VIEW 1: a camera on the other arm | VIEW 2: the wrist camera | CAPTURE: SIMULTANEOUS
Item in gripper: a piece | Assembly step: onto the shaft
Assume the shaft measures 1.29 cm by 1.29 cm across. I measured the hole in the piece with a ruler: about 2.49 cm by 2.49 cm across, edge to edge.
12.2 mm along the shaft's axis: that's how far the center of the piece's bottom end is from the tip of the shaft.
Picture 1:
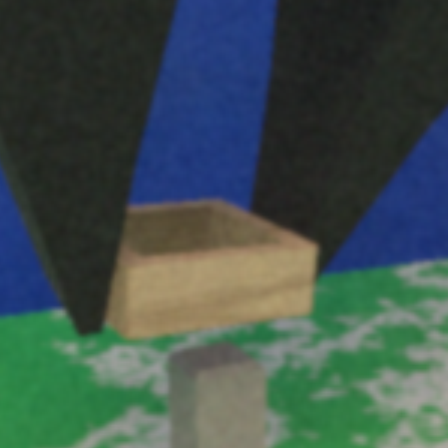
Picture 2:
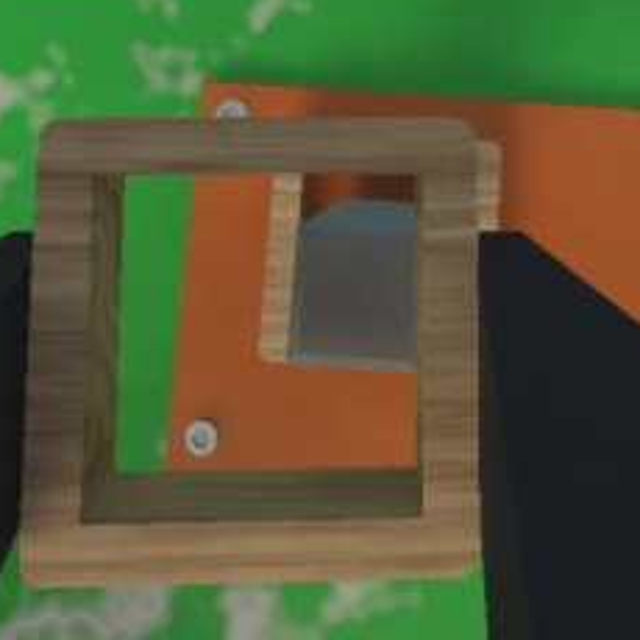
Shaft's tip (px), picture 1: (215, 355)
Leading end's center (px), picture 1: (177, 294)
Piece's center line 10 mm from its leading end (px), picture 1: (179, 236)
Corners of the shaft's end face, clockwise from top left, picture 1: (176, 350), (229, 340), (255, 359), (200, 370)
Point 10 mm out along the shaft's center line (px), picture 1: (213, 300)
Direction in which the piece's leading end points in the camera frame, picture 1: [-0.01, 0.94, 0.34]
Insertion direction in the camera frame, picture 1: [0.07, 0.94, 0.33]
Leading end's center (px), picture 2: (268, 314)
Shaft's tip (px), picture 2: (356, 300)
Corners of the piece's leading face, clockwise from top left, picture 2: (77, 117), (462, 117), (465, 517), (61, 526)
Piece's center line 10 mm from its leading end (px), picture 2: (257, 340)
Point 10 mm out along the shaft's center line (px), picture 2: (349, 317)
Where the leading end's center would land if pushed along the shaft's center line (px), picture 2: (287, 295)
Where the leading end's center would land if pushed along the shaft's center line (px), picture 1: (179, 361)

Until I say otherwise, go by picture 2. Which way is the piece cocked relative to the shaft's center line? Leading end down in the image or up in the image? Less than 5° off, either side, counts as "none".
none

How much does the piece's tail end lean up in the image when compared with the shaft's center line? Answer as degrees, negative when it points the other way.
-2

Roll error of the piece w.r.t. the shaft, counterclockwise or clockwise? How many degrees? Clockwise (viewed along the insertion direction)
4° counterclockwise

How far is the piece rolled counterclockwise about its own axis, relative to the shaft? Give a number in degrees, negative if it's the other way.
4

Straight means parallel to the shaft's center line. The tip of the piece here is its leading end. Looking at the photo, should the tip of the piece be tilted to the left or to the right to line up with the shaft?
To the right.

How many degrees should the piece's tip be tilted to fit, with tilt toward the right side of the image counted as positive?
4°

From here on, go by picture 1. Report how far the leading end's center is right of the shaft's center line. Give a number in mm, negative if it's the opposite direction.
-6.2

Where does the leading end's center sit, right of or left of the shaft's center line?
Left
